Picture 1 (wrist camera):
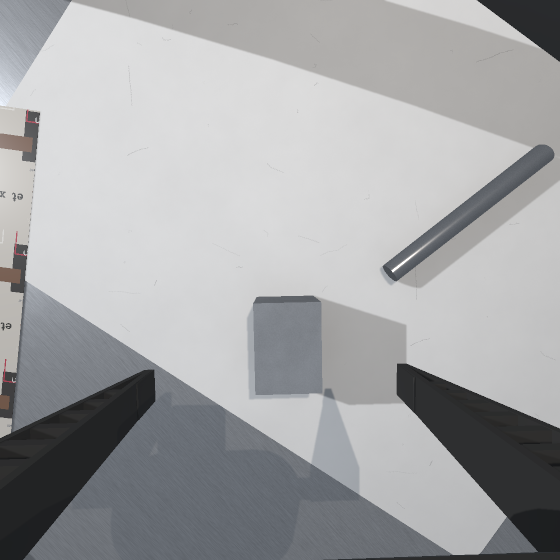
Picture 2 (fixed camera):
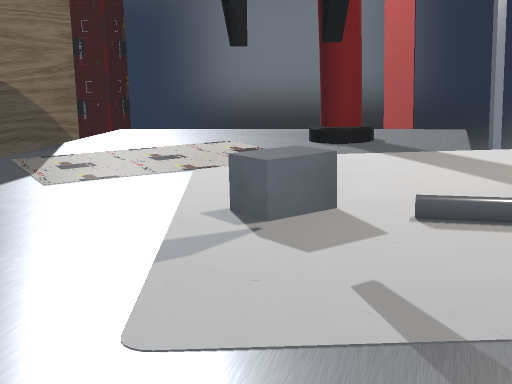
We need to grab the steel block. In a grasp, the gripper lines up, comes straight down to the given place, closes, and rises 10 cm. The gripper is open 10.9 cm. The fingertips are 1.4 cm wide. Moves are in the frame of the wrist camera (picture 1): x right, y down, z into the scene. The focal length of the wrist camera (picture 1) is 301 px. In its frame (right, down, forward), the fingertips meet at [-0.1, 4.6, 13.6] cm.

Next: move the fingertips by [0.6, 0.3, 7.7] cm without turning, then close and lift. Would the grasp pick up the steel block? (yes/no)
no

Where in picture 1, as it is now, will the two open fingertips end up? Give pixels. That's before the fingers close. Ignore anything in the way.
[208, 350] and [362, 347]

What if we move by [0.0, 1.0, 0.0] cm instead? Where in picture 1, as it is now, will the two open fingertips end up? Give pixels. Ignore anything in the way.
[155, 407] and [396, 400]

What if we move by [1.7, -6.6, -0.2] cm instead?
[192, 237] and [436, 233]

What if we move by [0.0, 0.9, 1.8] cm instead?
[169, 391] and [383, 386]

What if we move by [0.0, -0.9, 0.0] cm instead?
[155, 366] and [396, 360]

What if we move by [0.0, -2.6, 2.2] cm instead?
[173, 320] and [381, 315]

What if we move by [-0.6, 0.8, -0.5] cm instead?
[136, 408] and [387, 401]

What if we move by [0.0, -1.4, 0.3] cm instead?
[158, 351] and [393, 346]

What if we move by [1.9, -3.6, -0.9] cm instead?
[191, 307] and [448, 302]
